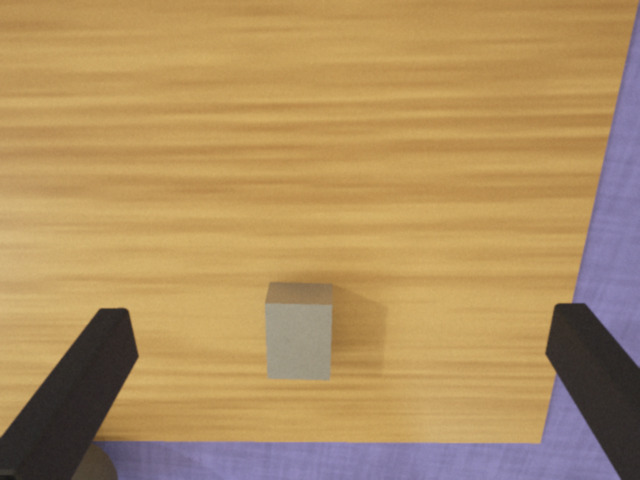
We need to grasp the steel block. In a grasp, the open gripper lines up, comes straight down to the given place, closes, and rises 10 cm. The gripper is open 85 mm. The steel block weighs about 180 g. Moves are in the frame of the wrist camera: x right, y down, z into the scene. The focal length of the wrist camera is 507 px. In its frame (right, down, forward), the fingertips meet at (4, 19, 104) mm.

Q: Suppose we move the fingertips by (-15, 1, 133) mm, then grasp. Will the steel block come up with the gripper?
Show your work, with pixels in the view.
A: Open fingertips: (206, 282) and (388, 280)
Their height above the table: 3 mm
Way in: clear.
The fingers overlap it by 16 mm from their tips.
Width at the pads: 29 mm
Once gripped, the pads press on it head-on.
Weight: about 180 g
Center of mass: (299, 331), 21 mm horizontally from the middle of where it's gripped
The pads can hold that.
Answer: Yes
